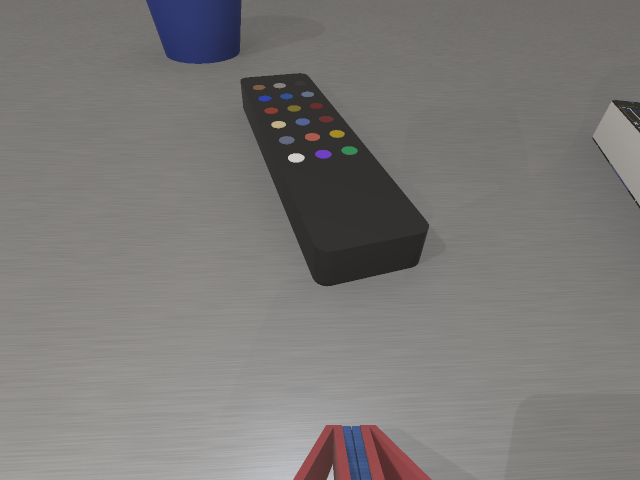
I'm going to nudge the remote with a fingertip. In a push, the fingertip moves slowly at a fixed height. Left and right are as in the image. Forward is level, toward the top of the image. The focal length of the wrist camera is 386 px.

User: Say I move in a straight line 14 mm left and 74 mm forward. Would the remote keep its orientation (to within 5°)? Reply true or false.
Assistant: true

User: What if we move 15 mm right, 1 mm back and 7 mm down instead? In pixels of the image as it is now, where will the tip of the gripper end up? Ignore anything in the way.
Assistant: (410, 458)
